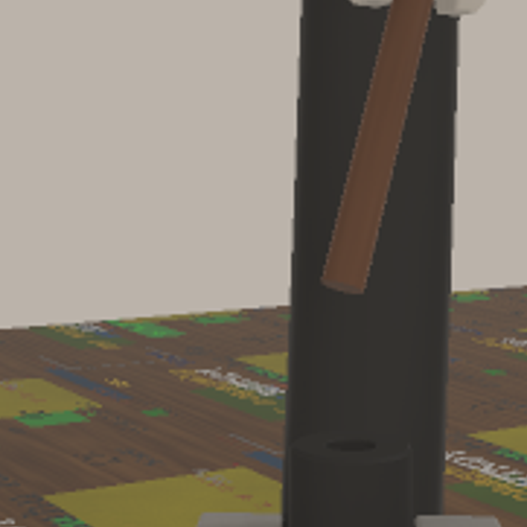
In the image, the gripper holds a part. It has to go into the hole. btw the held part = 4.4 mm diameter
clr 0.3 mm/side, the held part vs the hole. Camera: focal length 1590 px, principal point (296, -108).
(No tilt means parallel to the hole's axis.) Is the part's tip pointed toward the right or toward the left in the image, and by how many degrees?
Toward the left, 13°
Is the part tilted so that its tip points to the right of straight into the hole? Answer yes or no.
no
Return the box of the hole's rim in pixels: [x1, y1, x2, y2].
[325, 438, 375, 450]
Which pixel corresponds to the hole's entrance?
(350, 444)
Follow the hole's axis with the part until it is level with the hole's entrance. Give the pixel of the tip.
(341, 440)
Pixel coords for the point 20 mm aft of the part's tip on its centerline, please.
(387, 102)
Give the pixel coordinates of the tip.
(342, 287)
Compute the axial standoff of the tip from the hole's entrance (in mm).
15.0
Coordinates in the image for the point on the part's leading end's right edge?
(363, 292)
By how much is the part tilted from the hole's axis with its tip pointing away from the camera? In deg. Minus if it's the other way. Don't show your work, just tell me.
-19
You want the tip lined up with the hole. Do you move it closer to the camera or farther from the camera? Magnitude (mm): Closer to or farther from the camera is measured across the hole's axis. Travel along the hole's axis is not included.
1.5 mm closer
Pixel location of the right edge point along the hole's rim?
(375, 445)
